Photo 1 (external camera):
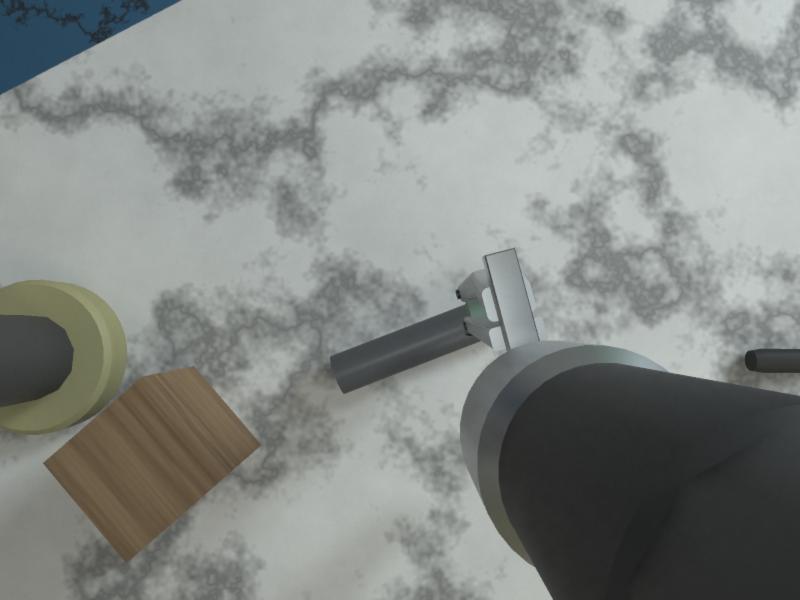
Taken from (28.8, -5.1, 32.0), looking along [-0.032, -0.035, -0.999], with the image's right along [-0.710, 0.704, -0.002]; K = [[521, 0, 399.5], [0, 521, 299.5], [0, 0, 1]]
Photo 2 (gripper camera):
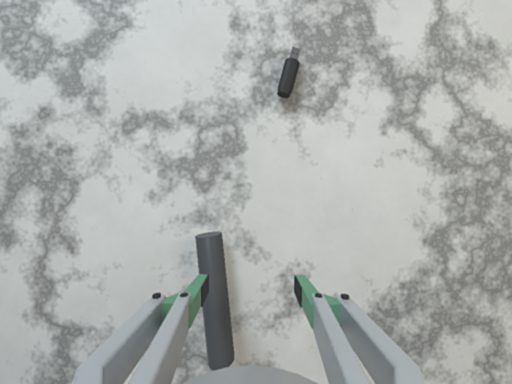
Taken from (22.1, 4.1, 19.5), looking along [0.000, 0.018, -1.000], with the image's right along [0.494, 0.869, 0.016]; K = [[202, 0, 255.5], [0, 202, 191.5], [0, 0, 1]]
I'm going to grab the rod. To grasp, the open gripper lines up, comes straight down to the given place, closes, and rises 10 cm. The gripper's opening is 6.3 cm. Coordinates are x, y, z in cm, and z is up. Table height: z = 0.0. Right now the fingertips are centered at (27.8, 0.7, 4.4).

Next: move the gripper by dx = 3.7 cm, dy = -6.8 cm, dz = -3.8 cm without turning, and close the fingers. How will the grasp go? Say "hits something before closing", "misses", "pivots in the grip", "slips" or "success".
success

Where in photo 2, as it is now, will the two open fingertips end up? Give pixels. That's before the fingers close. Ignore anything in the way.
(173, 337) and (242, 337)

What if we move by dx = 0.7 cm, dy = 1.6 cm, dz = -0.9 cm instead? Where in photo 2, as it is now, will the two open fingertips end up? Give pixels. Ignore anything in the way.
(234, 275) and (314, 275)

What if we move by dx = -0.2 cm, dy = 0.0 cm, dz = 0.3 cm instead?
(206, 282) and (293, 283)
